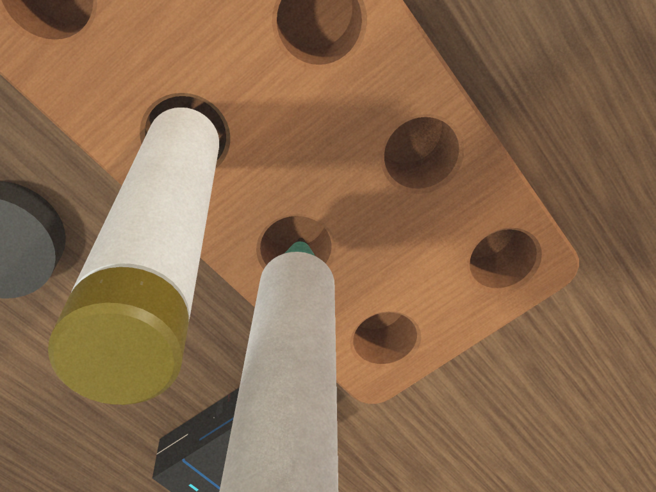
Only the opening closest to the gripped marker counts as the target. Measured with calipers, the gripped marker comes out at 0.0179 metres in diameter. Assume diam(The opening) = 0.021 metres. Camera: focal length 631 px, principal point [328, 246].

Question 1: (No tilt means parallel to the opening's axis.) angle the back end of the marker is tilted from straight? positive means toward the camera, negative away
+3°
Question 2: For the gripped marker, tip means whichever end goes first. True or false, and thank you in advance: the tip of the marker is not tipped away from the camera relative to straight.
False
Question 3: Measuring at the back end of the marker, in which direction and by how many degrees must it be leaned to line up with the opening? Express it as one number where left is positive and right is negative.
-5°
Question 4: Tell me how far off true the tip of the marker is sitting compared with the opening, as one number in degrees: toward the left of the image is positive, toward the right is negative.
-5°
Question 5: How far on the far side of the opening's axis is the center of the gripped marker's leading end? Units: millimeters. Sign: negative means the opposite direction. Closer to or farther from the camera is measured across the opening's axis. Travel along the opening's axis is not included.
-7.8
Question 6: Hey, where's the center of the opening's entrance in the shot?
[296, 249]
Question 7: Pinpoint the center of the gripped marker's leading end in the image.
[301, 240]
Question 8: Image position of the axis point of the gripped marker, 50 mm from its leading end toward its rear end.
[291, 349]
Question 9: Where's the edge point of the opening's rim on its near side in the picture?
[293, 217]
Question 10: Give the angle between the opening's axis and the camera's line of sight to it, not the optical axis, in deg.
30°
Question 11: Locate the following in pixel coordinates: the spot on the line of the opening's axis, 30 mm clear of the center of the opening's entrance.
[301, 308]
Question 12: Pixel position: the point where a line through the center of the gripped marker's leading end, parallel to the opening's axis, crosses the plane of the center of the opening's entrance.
[299, 225]
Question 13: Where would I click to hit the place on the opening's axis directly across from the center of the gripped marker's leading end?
[297, 265]
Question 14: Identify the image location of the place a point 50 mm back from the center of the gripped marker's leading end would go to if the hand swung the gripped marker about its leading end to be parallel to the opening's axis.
[313, 357]
